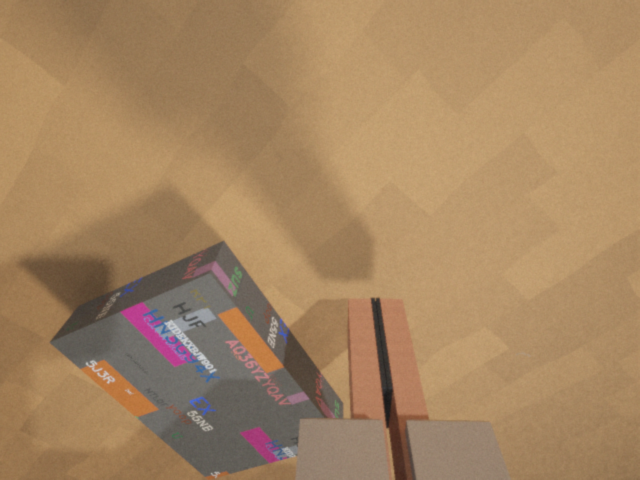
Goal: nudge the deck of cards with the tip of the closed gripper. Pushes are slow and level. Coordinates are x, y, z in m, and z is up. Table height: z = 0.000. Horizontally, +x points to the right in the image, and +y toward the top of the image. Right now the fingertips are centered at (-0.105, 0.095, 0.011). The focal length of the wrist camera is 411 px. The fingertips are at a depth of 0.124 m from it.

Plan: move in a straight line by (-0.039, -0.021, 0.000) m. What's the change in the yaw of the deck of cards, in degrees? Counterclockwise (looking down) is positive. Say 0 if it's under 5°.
0

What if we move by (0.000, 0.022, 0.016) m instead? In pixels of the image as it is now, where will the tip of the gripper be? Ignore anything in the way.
(385, 291)
